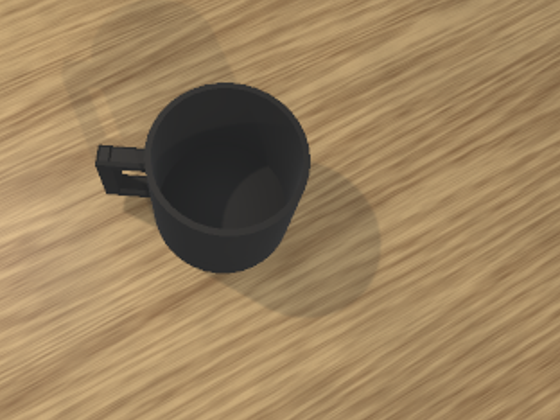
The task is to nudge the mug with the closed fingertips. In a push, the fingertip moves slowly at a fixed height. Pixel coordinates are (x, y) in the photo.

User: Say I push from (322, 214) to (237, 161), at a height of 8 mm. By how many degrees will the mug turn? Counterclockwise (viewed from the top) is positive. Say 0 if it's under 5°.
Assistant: 32
